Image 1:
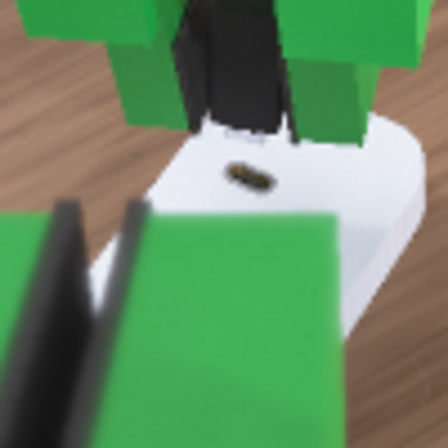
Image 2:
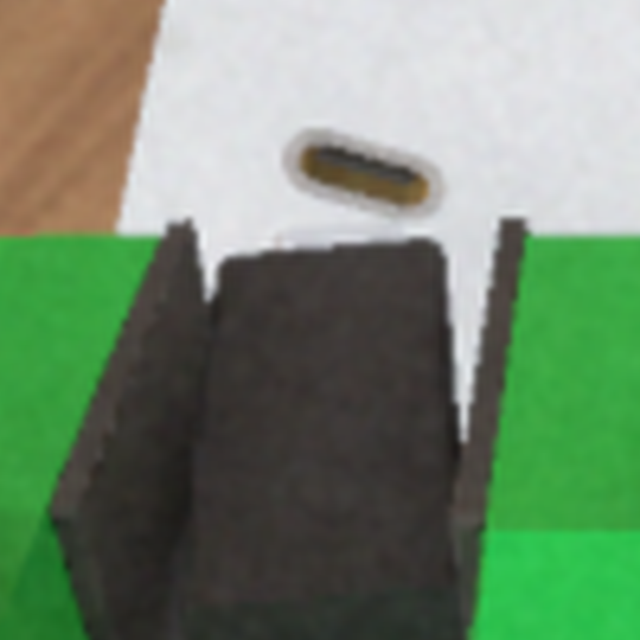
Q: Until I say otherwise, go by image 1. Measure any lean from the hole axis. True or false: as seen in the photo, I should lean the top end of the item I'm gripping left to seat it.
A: True
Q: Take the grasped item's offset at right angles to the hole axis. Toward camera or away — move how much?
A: 1.6 mm toward the camera.
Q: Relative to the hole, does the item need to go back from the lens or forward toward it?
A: Forward toward the lens, 1.6 mm.
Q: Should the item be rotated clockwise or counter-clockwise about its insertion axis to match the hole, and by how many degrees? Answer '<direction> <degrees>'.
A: clockwise 20
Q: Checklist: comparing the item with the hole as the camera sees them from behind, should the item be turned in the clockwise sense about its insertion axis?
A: Yes
